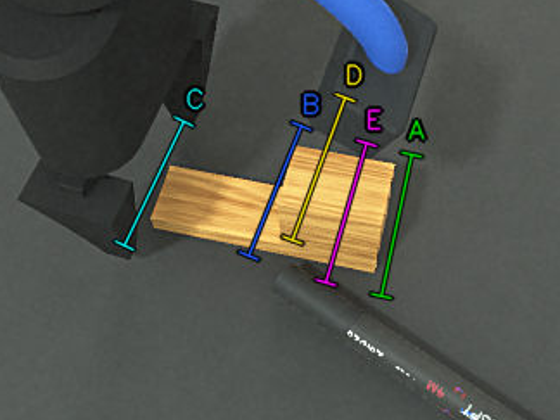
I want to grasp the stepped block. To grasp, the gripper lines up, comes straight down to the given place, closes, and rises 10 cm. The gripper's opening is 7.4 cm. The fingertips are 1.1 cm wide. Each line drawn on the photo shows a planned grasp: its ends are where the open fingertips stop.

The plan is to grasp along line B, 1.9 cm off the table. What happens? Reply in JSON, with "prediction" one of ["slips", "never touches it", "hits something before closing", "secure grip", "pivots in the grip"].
{"prediction": "secure grip"}
